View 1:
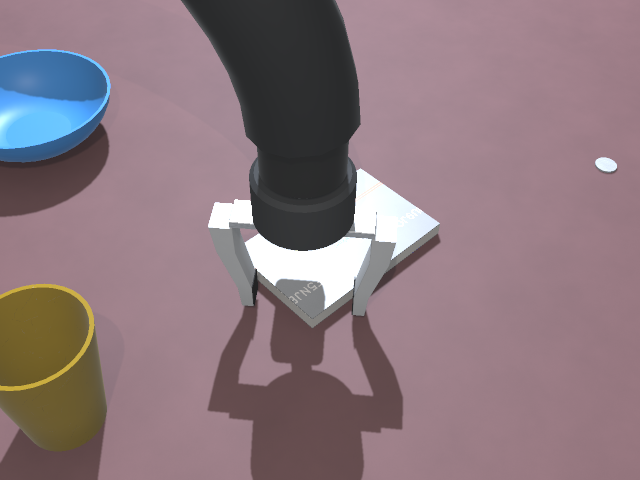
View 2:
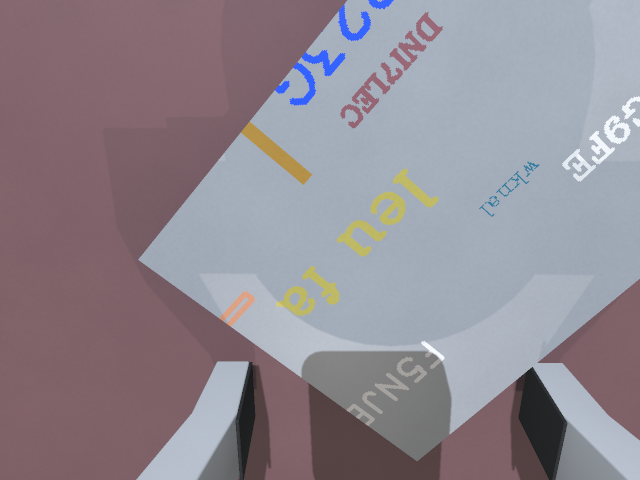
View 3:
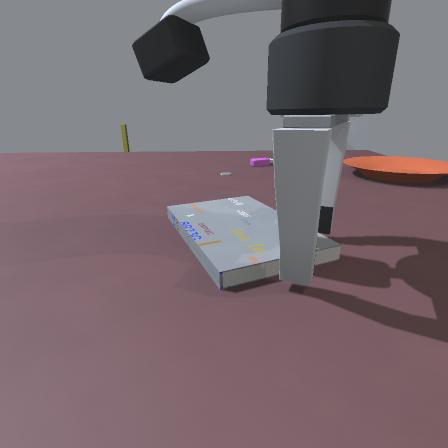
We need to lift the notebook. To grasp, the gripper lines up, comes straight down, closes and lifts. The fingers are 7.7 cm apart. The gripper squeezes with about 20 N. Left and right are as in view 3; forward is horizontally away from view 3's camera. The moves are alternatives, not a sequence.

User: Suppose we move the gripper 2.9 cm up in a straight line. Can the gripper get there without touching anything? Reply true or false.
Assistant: true

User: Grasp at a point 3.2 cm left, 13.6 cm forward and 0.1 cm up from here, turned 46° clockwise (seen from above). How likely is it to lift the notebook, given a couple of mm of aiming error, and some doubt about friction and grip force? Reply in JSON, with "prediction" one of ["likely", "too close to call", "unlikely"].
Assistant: {"prediction": "unlikely"}
